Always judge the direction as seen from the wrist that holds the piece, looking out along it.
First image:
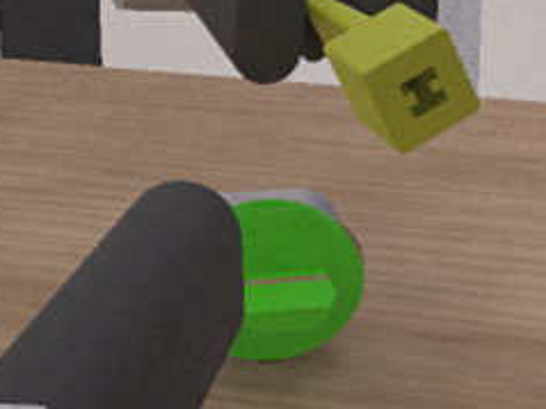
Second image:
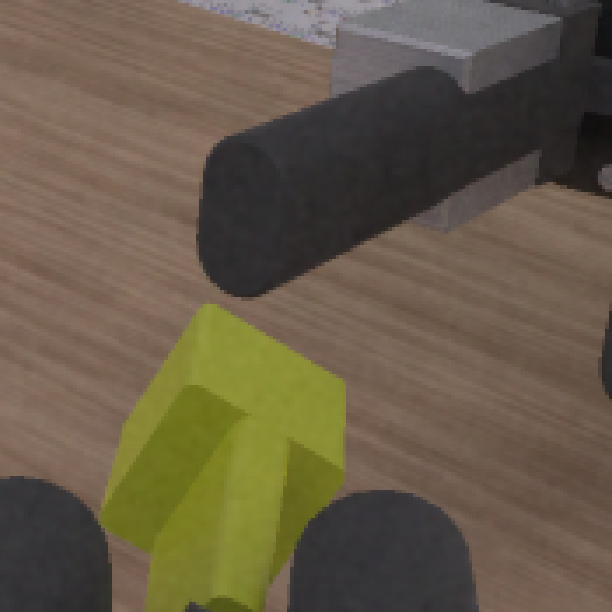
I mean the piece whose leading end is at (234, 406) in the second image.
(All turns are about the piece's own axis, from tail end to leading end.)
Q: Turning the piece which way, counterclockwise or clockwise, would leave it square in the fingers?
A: Counterclockwise

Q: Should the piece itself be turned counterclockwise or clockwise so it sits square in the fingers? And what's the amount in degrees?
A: Counterclockwise, 30.7°
